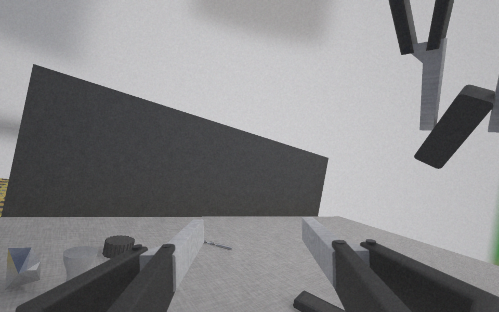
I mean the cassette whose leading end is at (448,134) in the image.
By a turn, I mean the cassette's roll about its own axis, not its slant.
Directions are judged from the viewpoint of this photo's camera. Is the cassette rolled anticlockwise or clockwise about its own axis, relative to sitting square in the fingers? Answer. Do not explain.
clockwise
